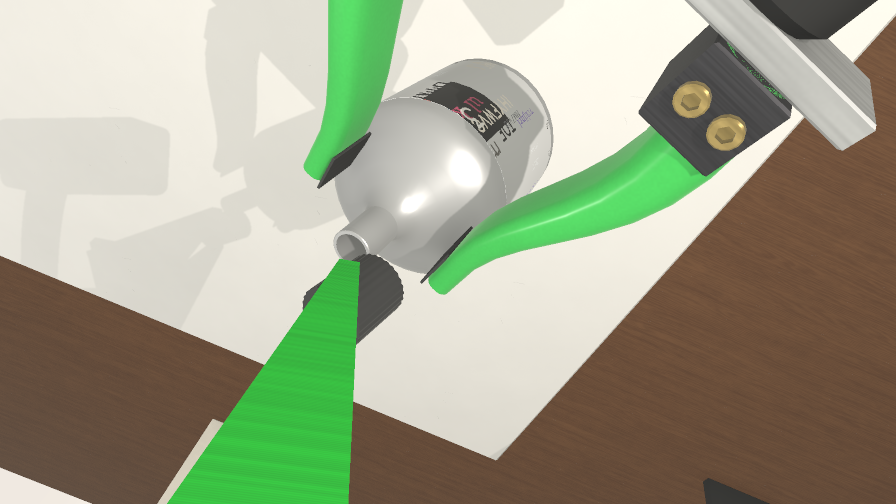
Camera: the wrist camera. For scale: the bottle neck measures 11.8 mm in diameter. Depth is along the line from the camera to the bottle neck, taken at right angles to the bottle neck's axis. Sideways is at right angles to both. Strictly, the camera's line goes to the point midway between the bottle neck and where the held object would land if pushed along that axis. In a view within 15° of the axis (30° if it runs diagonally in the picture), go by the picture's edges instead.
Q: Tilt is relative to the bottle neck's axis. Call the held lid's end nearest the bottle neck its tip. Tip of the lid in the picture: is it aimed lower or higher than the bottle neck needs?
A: lower
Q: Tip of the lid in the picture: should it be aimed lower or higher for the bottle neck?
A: higher
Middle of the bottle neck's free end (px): (351, 249)
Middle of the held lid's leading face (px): (376, 283)
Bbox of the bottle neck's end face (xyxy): [333, 230, 369, 268]
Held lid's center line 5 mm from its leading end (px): (365, 291)
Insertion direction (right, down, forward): [0.41, -0.48, 0.78]
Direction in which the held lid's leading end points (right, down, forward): [0.48, -0.41, 0.78]
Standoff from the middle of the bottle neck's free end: 1.1 mm
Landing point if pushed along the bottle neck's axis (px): (378, 281)
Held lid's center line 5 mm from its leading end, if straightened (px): (366, 293)
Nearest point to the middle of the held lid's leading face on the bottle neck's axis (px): (349, 251)
